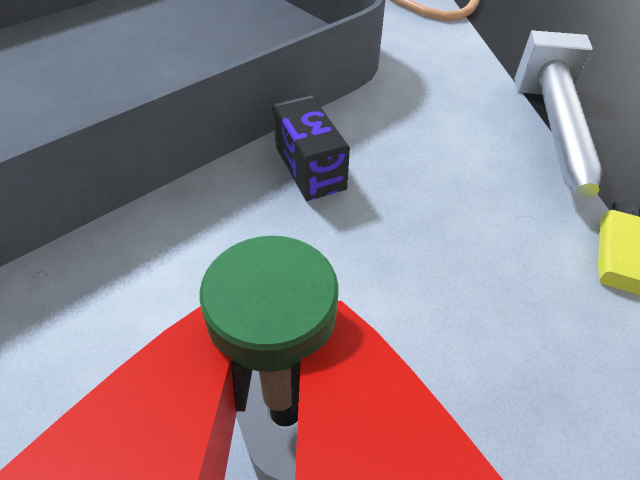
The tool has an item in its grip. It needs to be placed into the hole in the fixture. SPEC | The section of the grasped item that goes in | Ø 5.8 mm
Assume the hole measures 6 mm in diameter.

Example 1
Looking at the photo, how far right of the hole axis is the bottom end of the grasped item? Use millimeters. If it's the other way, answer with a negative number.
-1

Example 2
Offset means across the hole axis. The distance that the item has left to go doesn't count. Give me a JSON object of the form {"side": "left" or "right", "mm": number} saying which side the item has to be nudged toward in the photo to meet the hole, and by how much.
{"side": "right", "mm": 1}

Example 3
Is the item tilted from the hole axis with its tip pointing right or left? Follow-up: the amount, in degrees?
Left, 1°

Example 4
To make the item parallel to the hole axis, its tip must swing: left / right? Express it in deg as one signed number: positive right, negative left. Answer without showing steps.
1

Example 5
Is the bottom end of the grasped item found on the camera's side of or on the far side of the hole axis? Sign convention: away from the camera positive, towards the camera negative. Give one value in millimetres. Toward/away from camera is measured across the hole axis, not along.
0

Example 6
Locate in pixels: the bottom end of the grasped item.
(279, 394)

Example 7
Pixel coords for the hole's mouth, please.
(285, 409)

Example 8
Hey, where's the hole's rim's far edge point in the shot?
(283, 394)

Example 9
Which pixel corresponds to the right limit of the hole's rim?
(301, 406)

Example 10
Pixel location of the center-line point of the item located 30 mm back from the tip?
(270, 298)

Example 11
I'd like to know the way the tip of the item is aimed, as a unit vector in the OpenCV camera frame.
[-0.02, 0.65, 0.76]

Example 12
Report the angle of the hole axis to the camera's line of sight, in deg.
21°

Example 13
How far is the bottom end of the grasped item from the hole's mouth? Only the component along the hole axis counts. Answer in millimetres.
8 mm

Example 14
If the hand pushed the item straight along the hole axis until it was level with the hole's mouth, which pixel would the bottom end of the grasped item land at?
(281, 410)

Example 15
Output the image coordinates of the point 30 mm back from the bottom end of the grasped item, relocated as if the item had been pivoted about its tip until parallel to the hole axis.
(265, 299)
